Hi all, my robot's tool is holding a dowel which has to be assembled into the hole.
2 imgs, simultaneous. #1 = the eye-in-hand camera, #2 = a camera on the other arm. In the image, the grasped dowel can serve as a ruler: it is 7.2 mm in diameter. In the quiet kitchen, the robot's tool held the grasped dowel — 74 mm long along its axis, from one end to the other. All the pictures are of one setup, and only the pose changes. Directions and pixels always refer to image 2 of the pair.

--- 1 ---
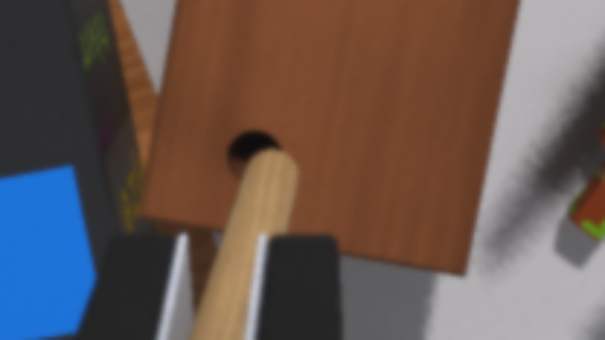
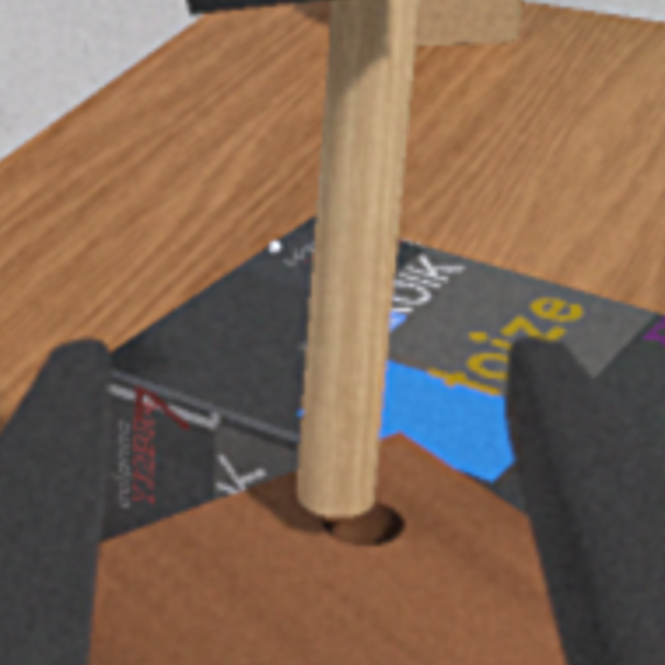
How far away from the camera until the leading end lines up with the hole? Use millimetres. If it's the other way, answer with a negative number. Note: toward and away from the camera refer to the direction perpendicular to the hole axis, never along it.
1
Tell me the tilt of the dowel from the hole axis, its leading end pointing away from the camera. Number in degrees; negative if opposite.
-1
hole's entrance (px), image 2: [363, 522]

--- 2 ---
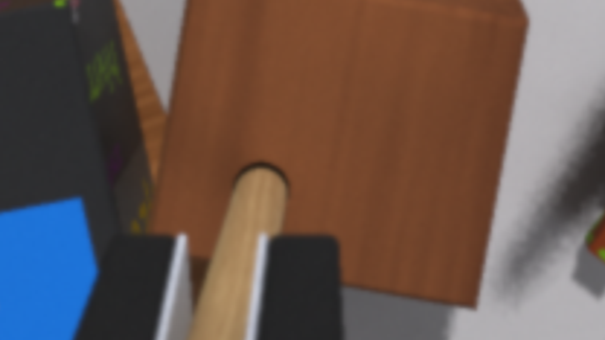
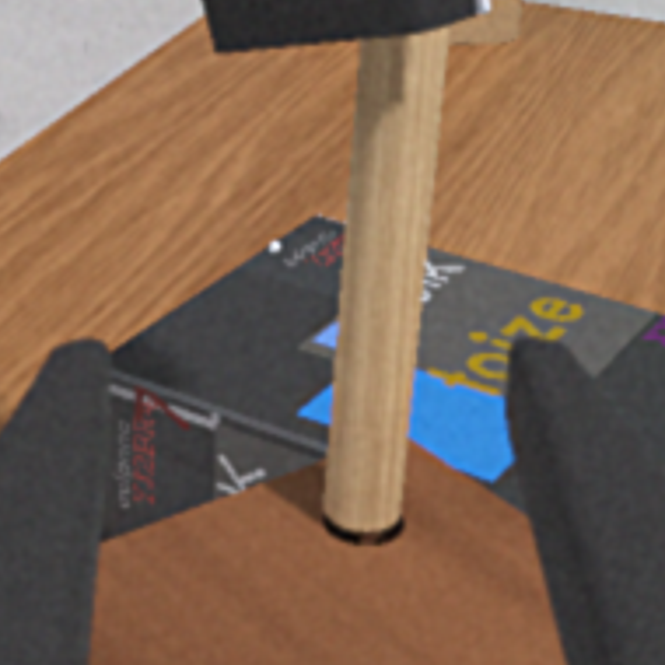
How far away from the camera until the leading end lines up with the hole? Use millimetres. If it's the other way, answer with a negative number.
0
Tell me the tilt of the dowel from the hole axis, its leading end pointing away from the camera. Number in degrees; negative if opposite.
3
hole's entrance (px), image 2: [363, 522]

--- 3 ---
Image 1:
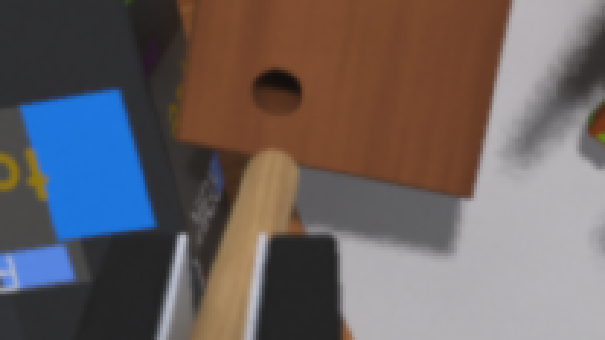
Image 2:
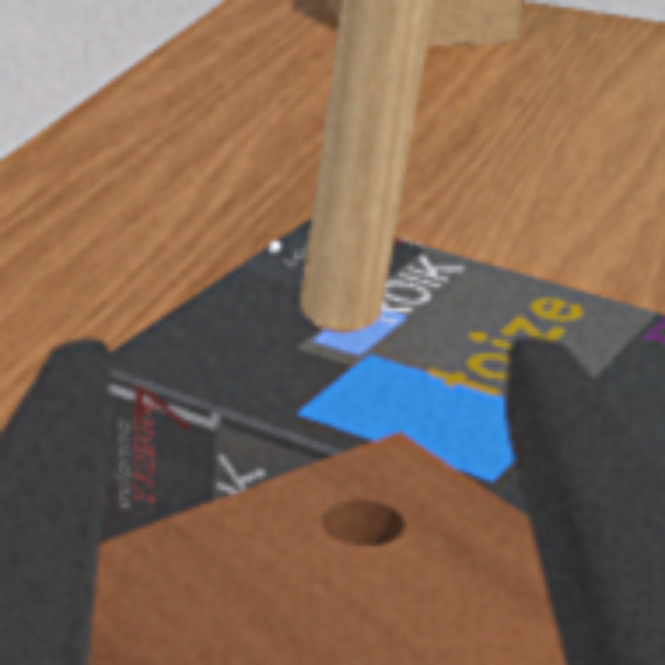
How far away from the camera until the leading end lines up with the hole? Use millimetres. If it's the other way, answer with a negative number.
1
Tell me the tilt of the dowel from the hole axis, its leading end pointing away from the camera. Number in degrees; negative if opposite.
9
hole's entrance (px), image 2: [363, 522]
